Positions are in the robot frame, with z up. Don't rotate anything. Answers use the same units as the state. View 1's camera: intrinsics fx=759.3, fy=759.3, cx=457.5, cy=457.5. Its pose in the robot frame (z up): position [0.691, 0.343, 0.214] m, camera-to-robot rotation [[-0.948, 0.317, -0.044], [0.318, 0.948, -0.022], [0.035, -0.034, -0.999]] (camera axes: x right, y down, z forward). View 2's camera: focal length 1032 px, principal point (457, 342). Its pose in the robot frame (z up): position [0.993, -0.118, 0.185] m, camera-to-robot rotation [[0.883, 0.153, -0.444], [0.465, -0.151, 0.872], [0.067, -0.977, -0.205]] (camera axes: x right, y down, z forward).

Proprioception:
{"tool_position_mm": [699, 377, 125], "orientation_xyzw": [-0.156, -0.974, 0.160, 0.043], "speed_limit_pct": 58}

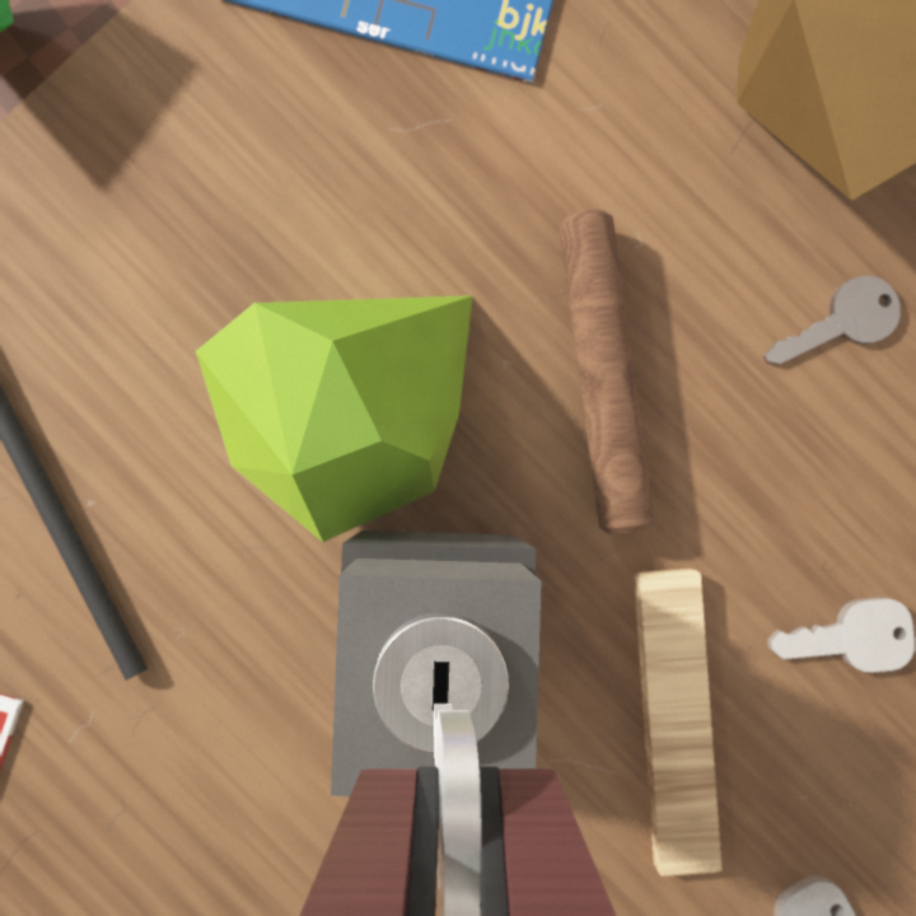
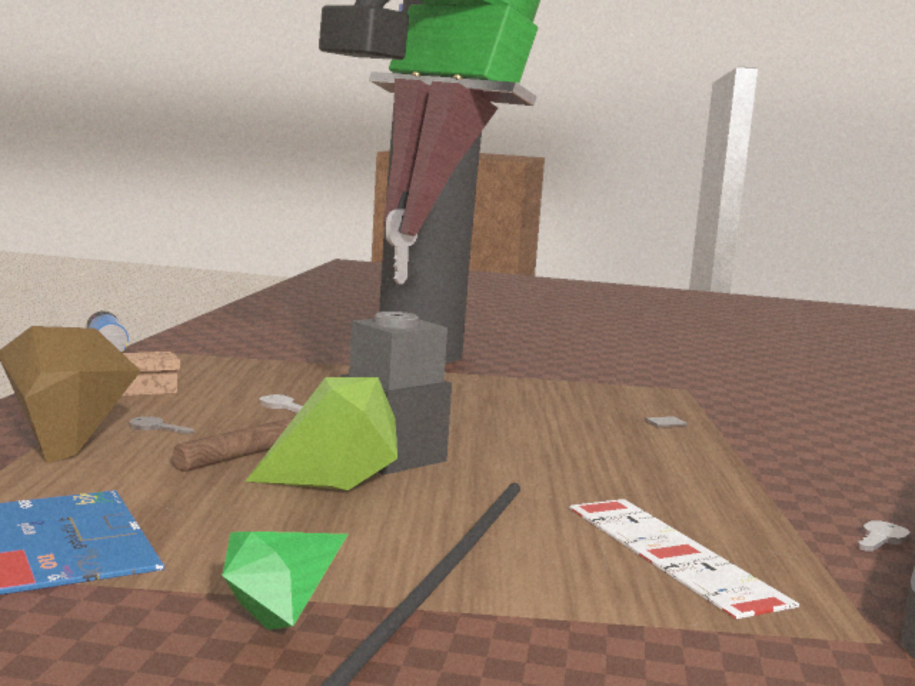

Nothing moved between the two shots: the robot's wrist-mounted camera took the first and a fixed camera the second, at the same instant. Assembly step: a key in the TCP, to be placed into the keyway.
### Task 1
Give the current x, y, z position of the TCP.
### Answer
[699, 377, 125]
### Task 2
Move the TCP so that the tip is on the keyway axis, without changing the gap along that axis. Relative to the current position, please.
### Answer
[0, -1, 0]
